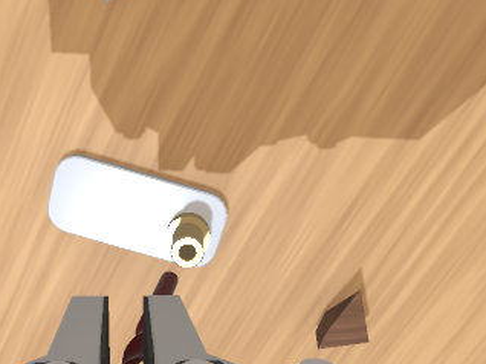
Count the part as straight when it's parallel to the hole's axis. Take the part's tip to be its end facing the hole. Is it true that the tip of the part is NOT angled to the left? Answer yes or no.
yes
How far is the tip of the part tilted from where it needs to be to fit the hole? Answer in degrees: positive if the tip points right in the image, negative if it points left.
+7°
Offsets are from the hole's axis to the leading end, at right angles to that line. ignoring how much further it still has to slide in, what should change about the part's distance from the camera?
make it farther
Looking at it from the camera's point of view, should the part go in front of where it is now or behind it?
behind
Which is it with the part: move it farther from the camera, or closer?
Move it farther from the camera, 3.4 mm.
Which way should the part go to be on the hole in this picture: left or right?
right
